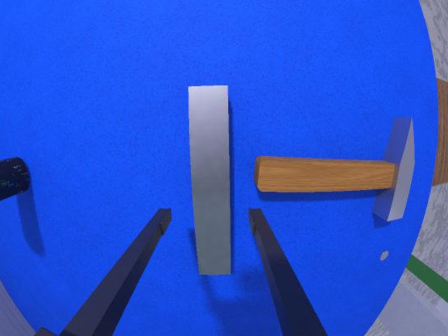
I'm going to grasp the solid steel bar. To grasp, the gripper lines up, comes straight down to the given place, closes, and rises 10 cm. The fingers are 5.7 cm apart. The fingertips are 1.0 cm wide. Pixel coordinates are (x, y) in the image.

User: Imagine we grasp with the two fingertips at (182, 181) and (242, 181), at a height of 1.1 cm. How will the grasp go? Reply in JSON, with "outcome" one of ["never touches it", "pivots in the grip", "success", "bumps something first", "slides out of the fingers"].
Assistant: {"outcome": "success"}
